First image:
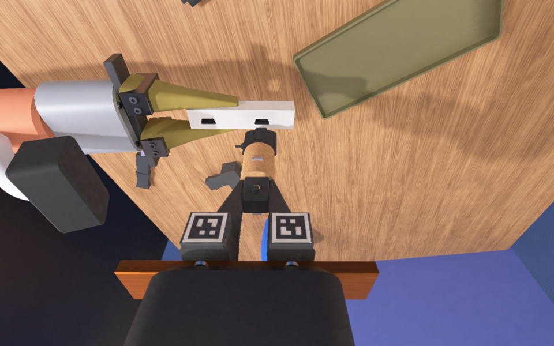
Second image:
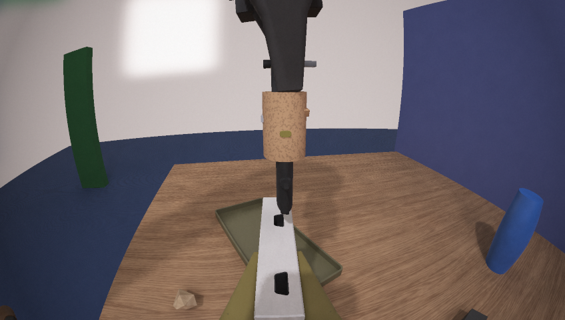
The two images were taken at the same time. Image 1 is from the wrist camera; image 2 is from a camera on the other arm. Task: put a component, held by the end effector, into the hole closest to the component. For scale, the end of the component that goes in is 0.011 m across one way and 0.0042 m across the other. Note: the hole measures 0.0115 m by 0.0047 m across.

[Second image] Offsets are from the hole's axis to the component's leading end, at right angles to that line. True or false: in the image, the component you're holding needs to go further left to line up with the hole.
True
